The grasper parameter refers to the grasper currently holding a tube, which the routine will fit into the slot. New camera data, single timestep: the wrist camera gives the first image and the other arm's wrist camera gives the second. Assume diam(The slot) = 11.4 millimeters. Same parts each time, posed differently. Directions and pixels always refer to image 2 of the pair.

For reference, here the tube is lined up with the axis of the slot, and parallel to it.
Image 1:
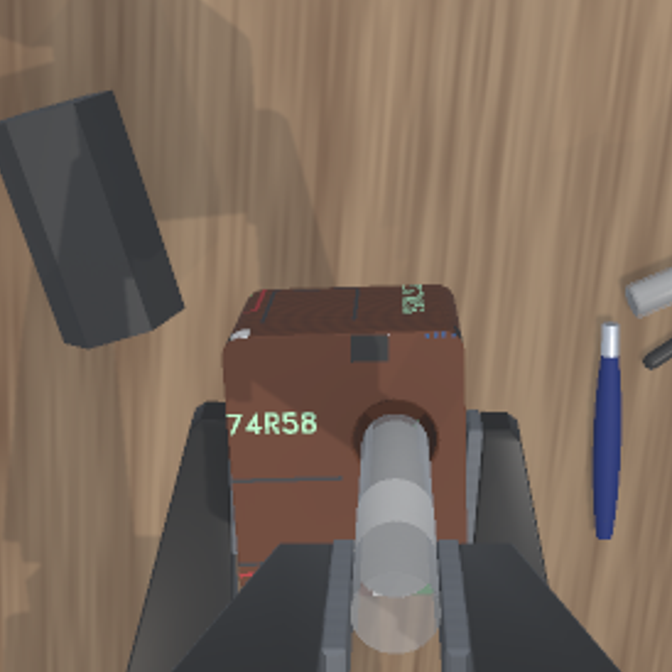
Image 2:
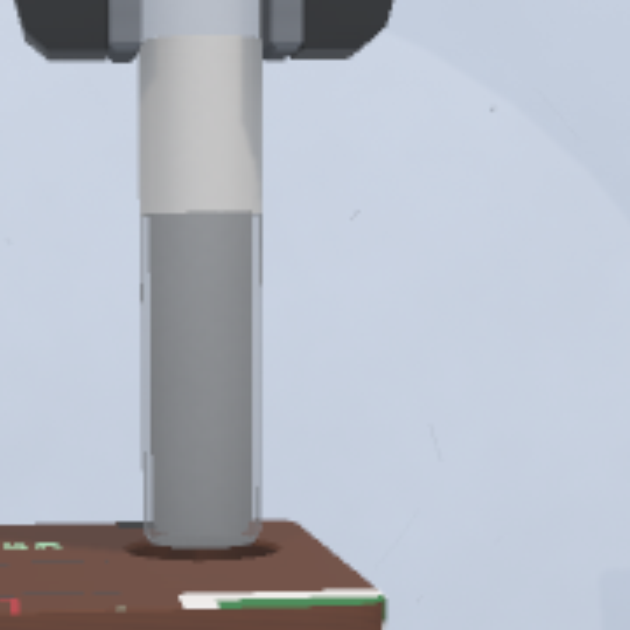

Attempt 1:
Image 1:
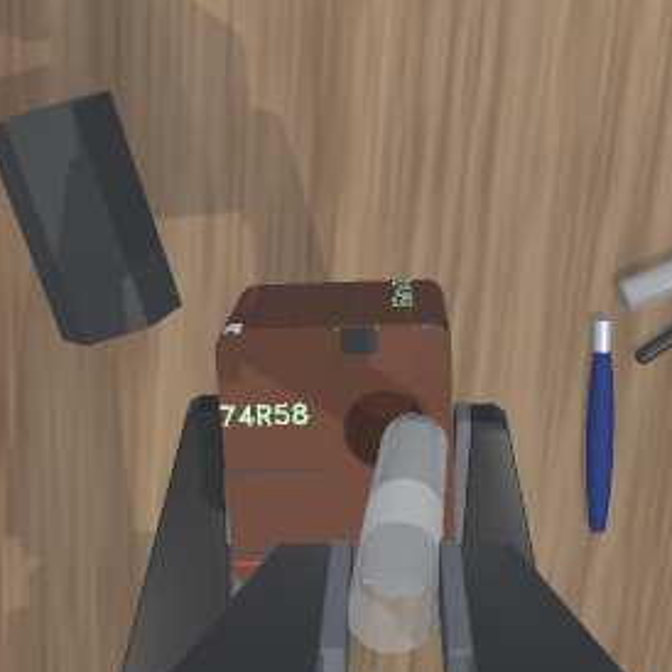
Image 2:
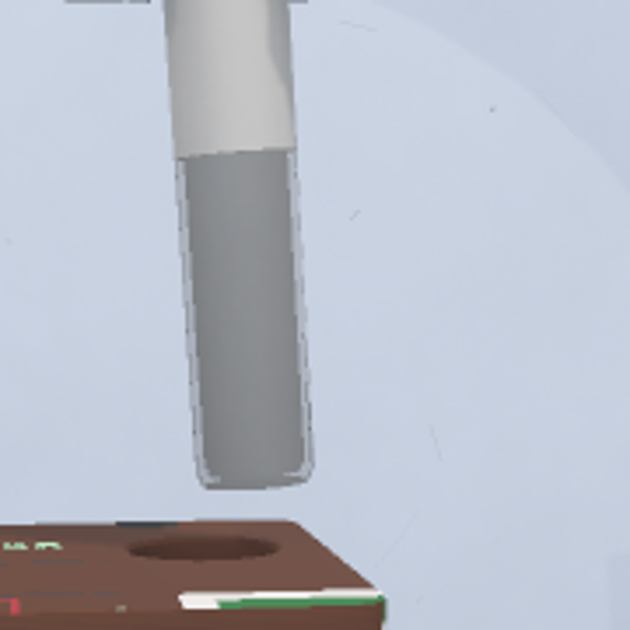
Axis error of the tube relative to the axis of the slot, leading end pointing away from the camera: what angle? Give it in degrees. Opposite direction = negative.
0.5
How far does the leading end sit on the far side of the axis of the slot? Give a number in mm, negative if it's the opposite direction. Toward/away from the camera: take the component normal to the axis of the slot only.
0.6
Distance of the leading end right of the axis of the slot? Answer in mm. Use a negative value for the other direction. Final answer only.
4.1
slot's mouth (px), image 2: (202, 548)
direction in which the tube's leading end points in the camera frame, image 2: [0.08, 0.98, 0.19]

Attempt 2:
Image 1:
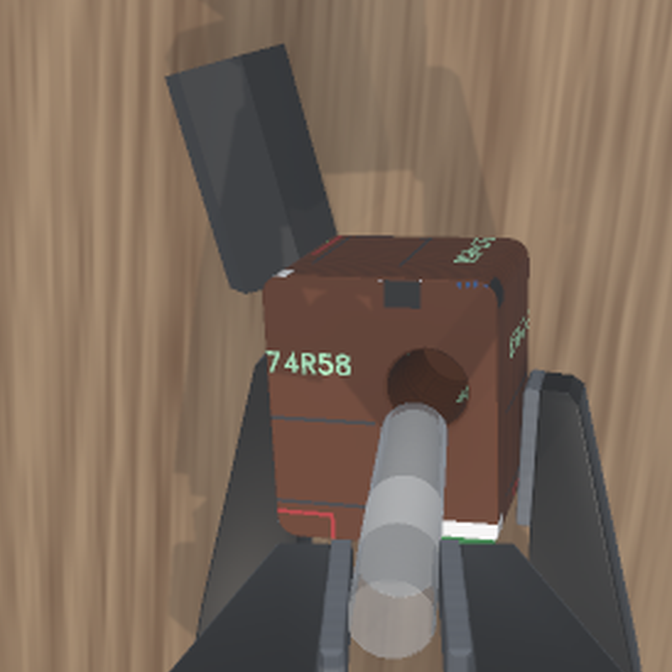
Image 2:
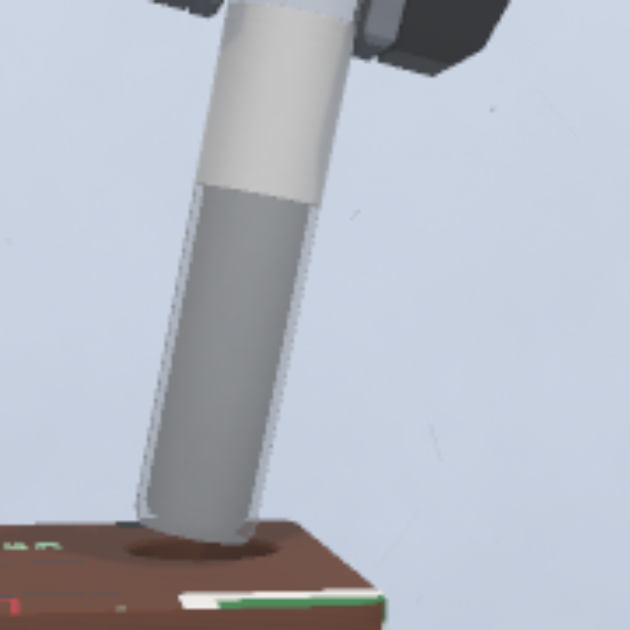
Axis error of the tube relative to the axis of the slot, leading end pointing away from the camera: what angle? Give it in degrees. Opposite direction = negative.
0.9
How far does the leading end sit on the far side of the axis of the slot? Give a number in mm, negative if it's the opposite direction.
-5.3
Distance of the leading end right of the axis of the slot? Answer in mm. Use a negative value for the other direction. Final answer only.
-0.7
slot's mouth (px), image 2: (202, 548)
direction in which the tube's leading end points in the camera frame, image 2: [-0.18, 0.96, 0.21]
